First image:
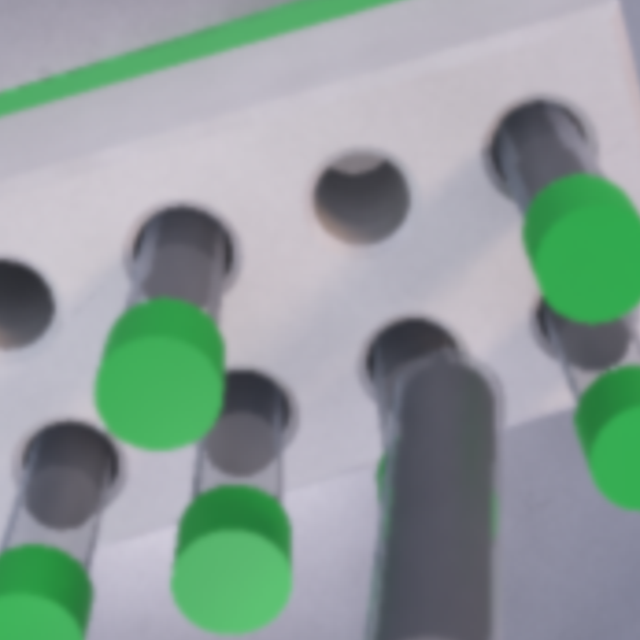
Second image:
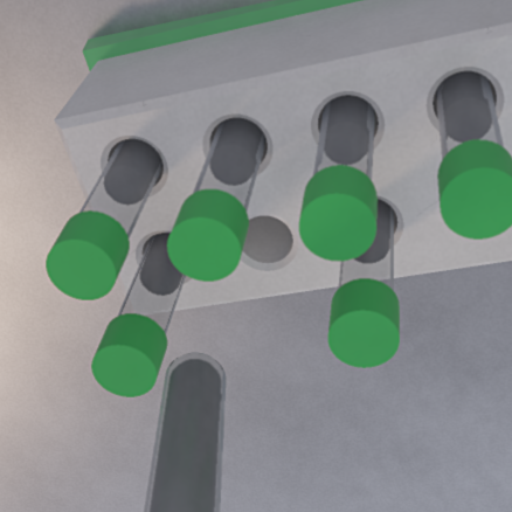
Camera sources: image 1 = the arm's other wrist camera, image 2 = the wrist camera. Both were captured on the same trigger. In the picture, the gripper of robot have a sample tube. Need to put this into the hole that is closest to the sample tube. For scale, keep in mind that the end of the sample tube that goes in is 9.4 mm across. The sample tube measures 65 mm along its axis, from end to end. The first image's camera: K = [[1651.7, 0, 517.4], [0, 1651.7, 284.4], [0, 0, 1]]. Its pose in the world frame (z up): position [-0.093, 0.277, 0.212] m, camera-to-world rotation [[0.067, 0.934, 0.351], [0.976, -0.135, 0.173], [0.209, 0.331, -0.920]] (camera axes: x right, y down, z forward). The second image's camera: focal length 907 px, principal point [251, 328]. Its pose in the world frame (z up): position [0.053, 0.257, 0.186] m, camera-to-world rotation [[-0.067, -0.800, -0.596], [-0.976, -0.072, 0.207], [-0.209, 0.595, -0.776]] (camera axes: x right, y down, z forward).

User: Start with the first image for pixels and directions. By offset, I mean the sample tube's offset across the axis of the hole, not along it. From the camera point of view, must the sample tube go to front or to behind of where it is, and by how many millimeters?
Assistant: To front, 3.2 mm
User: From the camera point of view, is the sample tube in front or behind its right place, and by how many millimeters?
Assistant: Behind, 3.2 mm
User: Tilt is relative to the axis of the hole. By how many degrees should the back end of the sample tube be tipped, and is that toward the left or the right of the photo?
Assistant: 8°, toward the right.
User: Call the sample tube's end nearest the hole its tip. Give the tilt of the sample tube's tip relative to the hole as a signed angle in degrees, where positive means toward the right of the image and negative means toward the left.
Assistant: +8°
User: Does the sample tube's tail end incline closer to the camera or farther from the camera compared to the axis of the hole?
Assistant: farther
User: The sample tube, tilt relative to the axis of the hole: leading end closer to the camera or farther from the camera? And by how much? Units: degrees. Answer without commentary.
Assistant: 7° closer
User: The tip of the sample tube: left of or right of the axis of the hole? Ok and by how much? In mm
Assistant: 5.2 mm right
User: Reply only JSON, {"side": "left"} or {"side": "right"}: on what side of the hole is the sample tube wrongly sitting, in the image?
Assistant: {"side": "right"}
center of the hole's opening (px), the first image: [362, 203]
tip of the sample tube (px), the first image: [449, 392]
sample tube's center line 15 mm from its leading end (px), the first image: [442, 496]
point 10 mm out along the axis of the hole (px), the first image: [366, 233]
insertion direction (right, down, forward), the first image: [-0.13, -0.36, 0.93]
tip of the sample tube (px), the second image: [195, 376]
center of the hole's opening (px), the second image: [265, 242]
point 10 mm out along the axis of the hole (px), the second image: [259, 270]
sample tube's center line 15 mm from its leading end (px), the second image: [190, 432]
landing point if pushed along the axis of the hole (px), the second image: [236, 230]
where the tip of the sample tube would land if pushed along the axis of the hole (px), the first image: [413, 222]
